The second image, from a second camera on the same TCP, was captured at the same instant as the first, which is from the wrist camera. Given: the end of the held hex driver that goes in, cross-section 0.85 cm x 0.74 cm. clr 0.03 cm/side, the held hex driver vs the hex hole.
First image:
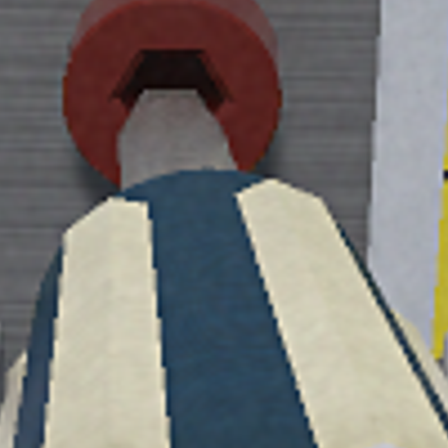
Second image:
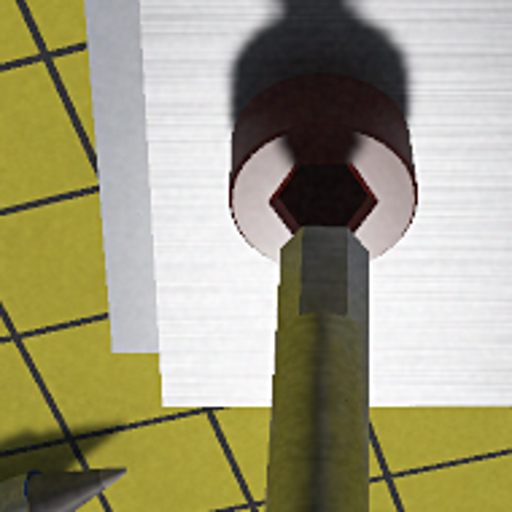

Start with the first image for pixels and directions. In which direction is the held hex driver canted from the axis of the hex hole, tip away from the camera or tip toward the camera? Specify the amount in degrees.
away, 14°

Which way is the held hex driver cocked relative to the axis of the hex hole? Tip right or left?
left

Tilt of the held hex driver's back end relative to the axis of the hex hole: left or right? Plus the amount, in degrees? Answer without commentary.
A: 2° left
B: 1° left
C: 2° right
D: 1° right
C
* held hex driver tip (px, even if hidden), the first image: (169, 132)
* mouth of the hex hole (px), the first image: (171, 102)
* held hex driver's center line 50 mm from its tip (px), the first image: (190, 245)
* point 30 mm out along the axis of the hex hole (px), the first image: (159, 247)
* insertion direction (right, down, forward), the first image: [0.01, -0.45, 0.89]
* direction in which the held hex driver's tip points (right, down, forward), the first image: [-0.05, -0.23, 0.97]
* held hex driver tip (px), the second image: (324, 245)
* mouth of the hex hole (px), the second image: (323, 201)
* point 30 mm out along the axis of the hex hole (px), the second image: (335, 444)
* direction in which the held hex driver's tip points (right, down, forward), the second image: [0.05, -0.67, 0.74]
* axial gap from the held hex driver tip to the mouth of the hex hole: 7 mm
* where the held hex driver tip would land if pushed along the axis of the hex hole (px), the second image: (322, 200)
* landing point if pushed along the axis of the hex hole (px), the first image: (172, 103)

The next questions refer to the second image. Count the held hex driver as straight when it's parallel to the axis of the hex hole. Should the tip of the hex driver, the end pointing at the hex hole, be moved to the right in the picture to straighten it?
No

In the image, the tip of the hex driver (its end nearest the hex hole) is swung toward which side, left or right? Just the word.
right
